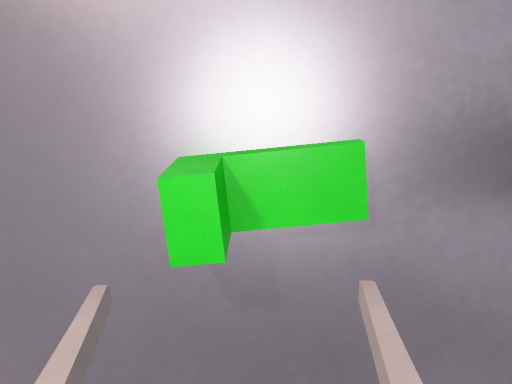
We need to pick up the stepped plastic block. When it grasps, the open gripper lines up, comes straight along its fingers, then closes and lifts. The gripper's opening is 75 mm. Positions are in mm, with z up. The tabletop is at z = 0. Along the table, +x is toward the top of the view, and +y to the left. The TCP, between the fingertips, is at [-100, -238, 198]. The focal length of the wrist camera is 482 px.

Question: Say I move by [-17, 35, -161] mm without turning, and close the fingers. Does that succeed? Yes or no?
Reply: Yes

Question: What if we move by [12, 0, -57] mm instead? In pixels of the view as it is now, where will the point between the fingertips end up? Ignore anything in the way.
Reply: [241, 203]

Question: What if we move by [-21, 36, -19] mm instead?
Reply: [136, 321]

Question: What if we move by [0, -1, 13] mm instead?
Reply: [235, 311]

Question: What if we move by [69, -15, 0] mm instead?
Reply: [287, 54]
